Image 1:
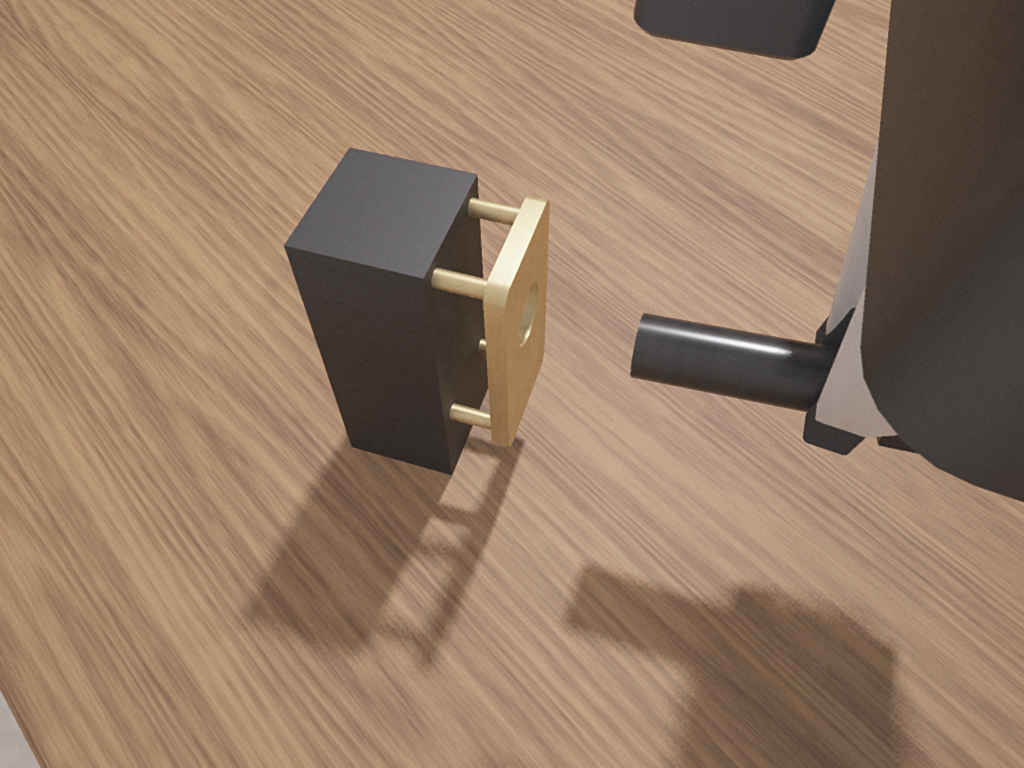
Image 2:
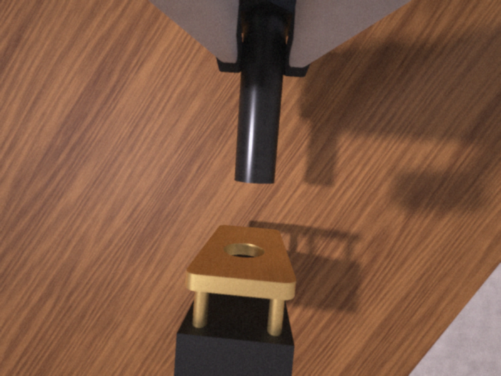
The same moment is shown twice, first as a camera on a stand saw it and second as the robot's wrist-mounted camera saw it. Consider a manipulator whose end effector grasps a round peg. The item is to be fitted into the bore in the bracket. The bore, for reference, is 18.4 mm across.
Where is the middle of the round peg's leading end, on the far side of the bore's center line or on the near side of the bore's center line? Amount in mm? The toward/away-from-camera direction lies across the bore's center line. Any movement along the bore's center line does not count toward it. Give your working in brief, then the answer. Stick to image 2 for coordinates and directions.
Image 2: tip at (254,181), bore at (244,249)
Image 1: tip at (637,345), bore at (528,314)
Let g be the gap along the axis, d the offset away from image 2's camera, and s the offset to the right in image 2
s ≈ 2.1 mm
In image 2 it looks 29.0 mm out along the axis: 0.94 g + 0.33 d = 29.0
In image 1 it looks 1.3 mm across the axis (down is positive): 0.61 d + 0.8 s = 1.3
Solving: g = 31.1 mm, d = -0.6 mm
Answer: near side, 0.6 mm
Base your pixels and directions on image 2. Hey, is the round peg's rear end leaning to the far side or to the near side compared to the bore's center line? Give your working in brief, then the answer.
If it were straight, the round peg would be seen about 88° from end-on
It's seen about 84° from end-on
Its rear end leans 88 - 84 = 4° to the near side, so its tip points to the far side
Answer: near side
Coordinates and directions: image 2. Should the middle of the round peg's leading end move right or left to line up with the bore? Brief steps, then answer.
Tip at (254,181), bore at (244,249)
Gap along the axis ≈ 30.9 mm
Pushed straight in, it lands at (248,250)
Its miss has a component of 4.6 px right
Scale that way ≈ 2.25 px/mm
Offset = 4.6 / 2.25 = 2.0 mm
Answer: left
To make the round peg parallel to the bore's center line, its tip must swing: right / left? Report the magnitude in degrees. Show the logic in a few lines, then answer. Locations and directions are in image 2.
Tip at (254,181)
50 mm back along its center line: (263,58)
If it were straight, that would be at (264,62)
The difference has a component of 1.4 px left
At about 2.42 px/mm, that's 1.4 / 2.42 = 0.6 mm
Its rear end leans asin(0.6 / 50) = 1° that way, so its tip points right
Answer: left, 1 degree
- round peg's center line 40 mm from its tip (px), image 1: (792,374)
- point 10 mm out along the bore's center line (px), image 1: (563,322)
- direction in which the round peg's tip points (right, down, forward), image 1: [-0.95, -0.20, 0.23]
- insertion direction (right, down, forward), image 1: [-0.95, -0.24, 0.18]
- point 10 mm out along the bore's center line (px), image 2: (245,227)
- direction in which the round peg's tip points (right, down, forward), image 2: [-0.07, 0.99, 0.13]
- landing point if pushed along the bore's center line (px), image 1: (526,318)
